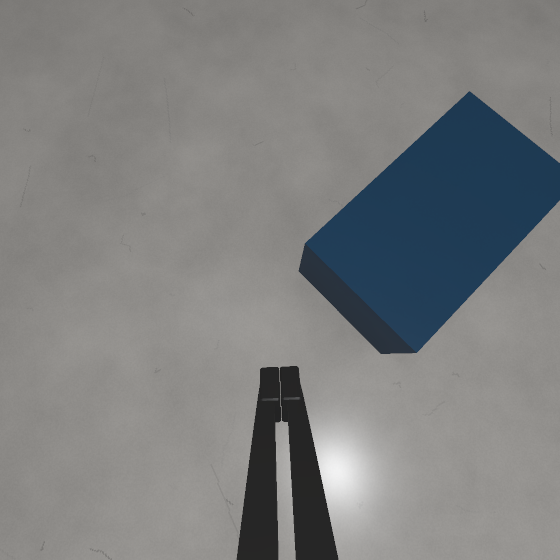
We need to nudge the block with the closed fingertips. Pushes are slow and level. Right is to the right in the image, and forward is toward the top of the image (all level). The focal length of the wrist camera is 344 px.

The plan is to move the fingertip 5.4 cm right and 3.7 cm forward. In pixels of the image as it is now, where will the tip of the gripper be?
[413, 283]

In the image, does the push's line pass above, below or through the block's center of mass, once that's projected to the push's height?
Below it

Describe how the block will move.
It slides, and turns counterclockwise by about 10° (seen from above).
